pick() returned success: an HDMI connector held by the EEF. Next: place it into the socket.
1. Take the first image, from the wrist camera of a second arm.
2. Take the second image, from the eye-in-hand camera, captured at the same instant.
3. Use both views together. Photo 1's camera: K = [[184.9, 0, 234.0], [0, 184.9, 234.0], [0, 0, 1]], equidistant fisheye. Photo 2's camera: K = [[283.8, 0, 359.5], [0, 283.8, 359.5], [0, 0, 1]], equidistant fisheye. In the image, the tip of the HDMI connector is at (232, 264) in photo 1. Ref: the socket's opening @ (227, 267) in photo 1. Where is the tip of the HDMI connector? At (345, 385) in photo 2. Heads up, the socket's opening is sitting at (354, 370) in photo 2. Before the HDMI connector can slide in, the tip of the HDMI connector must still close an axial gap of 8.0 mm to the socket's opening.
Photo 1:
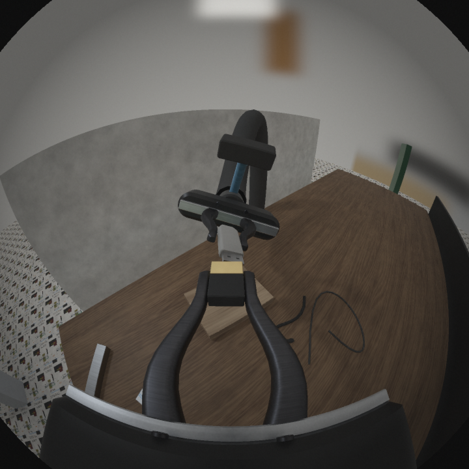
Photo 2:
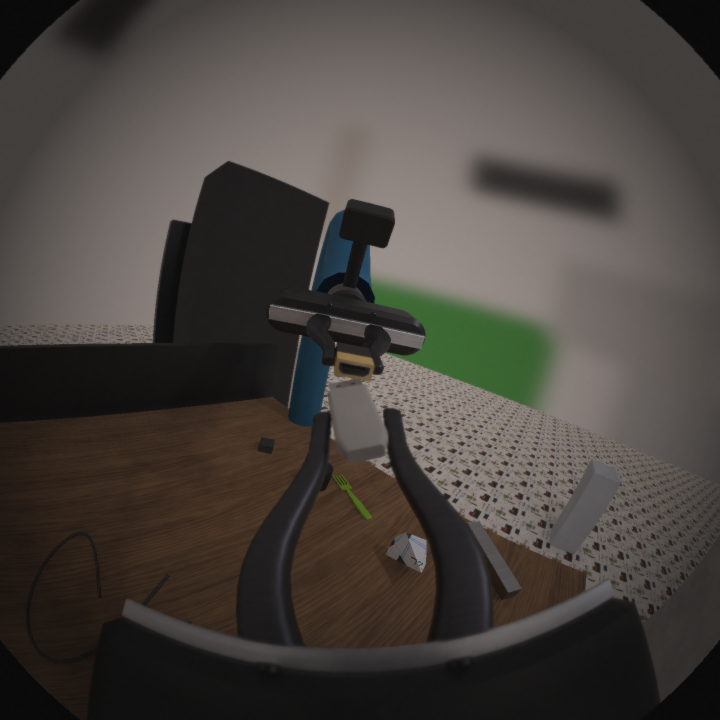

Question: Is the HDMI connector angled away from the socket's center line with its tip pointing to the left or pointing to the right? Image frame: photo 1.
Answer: Right
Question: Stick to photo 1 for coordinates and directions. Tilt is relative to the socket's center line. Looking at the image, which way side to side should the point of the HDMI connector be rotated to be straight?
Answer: Left
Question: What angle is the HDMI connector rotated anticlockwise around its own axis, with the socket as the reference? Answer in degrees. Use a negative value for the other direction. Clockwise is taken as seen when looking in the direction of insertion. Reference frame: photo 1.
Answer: 20
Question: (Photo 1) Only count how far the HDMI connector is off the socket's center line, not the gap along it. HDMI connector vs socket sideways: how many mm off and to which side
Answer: 4 mm, right
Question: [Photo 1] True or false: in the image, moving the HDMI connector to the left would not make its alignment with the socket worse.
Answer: True
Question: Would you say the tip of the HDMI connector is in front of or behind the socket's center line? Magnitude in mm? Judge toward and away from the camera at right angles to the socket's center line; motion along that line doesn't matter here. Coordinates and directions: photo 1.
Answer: 5 mm behind
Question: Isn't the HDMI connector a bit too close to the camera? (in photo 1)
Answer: No
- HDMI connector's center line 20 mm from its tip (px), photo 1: (229, 246)
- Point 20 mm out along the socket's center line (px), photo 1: (227, 247)
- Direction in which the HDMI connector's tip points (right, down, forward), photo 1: [0.12, 0.51, -0.85]
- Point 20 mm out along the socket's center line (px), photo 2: (356, 389)
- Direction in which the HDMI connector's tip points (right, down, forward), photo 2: [-0.18, -0.36, 0.91]
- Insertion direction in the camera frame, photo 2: [-0.07, -0.35, 0.93]
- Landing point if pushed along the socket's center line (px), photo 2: (344, 377)
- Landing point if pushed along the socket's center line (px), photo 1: (233, 272)
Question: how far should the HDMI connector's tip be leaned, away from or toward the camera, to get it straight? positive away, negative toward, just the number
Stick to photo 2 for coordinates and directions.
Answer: +2°
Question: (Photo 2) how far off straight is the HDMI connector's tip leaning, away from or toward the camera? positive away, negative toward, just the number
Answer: -2°
